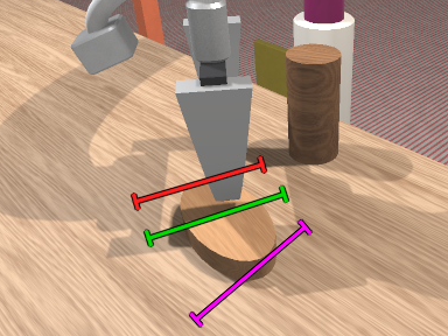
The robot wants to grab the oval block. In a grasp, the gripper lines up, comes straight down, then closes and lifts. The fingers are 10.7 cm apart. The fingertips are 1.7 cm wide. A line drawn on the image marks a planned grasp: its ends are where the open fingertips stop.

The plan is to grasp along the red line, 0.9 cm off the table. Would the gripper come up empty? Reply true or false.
true
